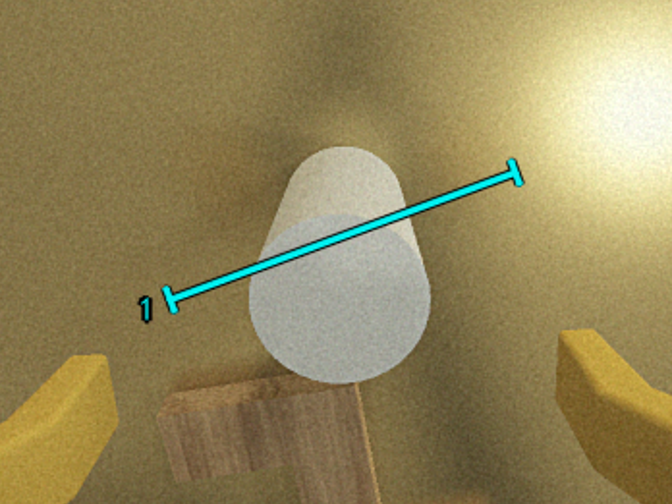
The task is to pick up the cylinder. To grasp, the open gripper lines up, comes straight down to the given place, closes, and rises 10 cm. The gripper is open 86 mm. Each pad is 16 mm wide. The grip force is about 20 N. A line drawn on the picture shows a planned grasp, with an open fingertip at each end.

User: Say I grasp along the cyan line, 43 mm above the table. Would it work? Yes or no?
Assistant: Yes
